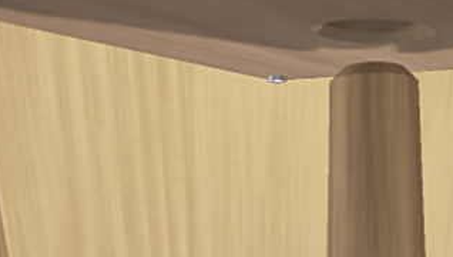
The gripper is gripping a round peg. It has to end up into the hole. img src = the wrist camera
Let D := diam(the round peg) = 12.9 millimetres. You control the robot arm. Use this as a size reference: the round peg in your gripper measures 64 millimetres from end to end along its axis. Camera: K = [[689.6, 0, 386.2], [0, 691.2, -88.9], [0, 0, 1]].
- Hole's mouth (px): (374, 32)
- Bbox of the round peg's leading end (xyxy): [343, 61, 404, 74]
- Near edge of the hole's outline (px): (375, 21)
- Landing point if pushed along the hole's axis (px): (374, 32)
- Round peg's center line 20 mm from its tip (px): (375, 219)
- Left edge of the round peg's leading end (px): (343, 68)
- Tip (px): (374, 68)
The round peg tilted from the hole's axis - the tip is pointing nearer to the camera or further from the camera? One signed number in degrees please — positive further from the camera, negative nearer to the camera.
+4
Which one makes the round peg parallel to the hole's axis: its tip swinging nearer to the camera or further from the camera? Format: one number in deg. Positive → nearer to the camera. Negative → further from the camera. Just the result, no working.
+4
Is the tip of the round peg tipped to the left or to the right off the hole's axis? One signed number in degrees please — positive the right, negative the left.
-2
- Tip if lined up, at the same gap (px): (374, 68)
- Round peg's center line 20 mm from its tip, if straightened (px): (370, 219)
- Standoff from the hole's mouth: 5 mm
